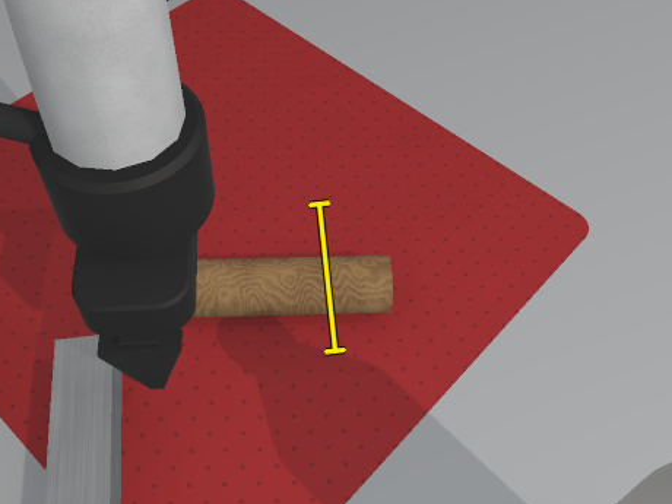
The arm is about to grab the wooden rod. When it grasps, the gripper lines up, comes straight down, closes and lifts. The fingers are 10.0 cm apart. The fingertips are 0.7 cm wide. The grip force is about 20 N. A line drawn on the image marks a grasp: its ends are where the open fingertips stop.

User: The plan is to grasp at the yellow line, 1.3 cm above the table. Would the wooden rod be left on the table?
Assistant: No.
